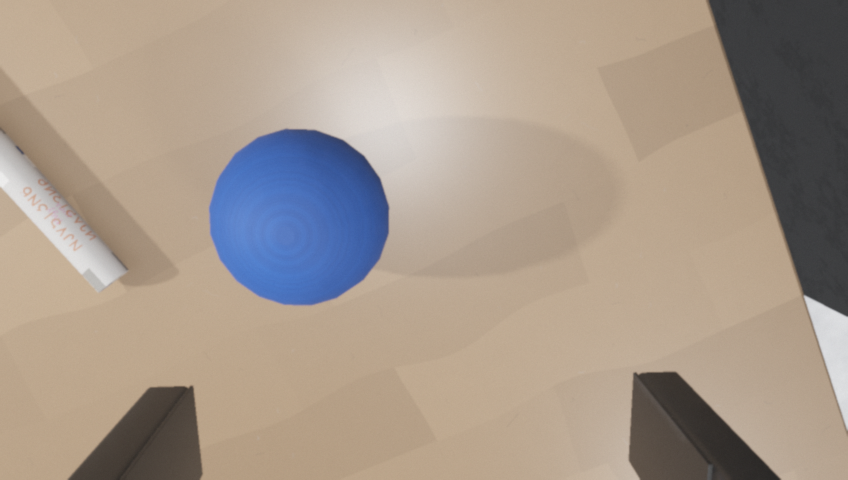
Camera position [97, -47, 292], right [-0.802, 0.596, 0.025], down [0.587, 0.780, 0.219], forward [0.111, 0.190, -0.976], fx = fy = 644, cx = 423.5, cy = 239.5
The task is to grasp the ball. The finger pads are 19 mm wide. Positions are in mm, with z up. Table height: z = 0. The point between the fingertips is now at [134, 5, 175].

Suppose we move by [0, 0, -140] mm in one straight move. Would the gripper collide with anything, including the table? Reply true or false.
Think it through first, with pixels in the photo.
Path of the gripper's tip: [415, 423] to [411, 254]
Height above the table: 175 mm to 34 mm
After 106 mm, a finger hits the ball at [289, 255].
Answer: true

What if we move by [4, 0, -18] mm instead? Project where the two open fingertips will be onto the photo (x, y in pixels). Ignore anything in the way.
[211, 396] and [589, 385]

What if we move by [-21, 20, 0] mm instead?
[346, 445] and [771, 431]

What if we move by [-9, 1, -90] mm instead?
[306, 281] and [563, 274]
